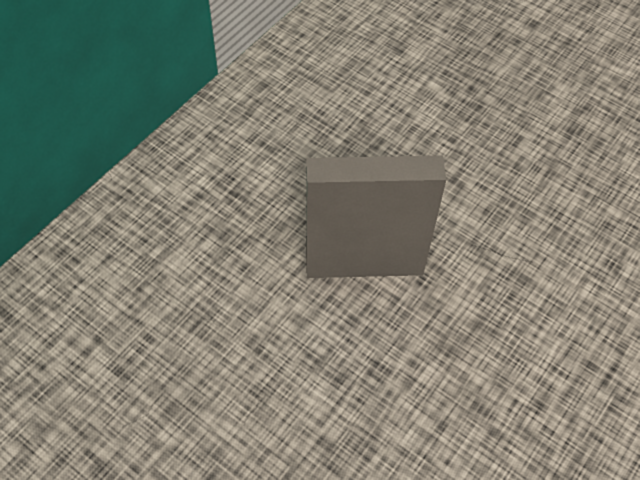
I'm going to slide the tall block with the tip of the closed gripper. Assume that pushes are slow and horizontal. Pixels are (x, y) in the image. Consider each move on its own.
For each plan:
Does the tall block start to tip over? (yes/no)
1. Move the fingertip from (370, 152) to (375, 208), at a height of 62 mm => yes
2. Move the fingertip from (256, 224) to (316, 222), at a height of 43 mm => no
